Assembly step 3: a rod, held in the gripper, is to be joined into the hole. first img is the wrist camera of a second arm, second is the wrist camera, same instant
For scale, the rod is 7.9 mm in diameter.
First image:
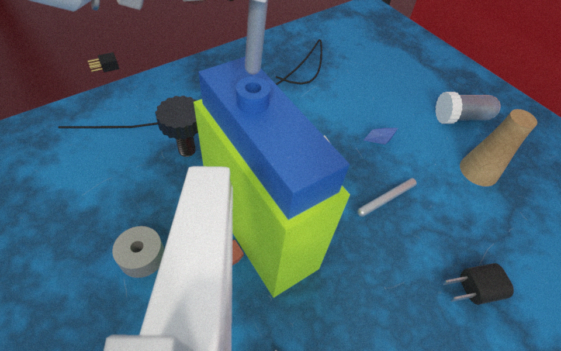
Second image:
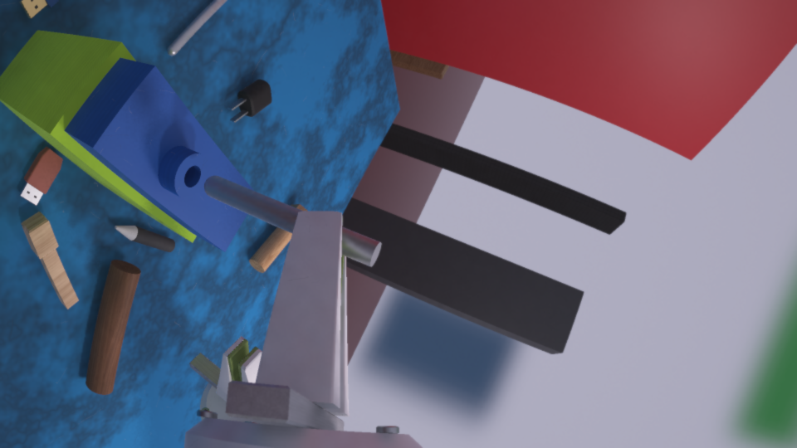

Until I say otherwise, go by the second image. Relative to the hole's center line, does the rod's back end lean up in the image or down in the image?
Up

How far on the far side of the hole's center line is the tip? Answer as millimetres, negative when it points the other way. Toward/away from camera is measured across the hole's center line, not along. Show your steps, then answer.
The second image: tip at (207, 183), hole at (192, 176)
The first image: tip at (252, 72), hole at (253, 87)
Let g be the gap along the axis, d the offset away from the second image's camera, and s the offset downward in the second image
s ≈ -0.1 mm
In the second image it looks 5.9 mm out along the axis: 0.73 g + 0.68 d = 5.9
In the first image it looks 7.3 mm out along the axis: 0.76 g - 0.46 d - 0.45 s = 7.3
Solving: g = 9.0 mm, d = -1.0 mm
=> -1.0

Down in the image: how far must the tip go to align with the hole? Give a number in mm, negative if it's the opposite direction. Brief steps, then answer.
Tip at (207, 183), hole at (192, 176)
Gap along the axis ≈ 8.9 mm
Pushed straight in, it lands at (191, 175)
Its miss has a component of 0.3 px up in the image
Scale that way ≈ 2.71 px/mm
Offset = 0.3 / 2.71 = 0.1 mm
=> 0.1

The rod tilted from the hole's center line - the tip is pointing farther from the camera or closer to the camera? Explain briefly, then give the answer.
Tip at (207, 183)
50 mm back along its center line: (326, 234)
If it were straight, that would be at (322, 236)
The difference has a component of 3.3 px farther from the camera
At about 1.26 px/mm, that's 3.3 / 1.26 = 2.6 mm
Its back end leans asin(2.6 / 50) = 3° that way, so its tip points closer to the camera
=> Closer
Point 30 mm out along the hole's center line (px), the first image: (254, 36)
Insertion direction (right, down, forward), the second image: [-0.90, -0.37, 0.23]
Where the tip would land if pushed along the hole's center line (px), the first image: (252, 86)
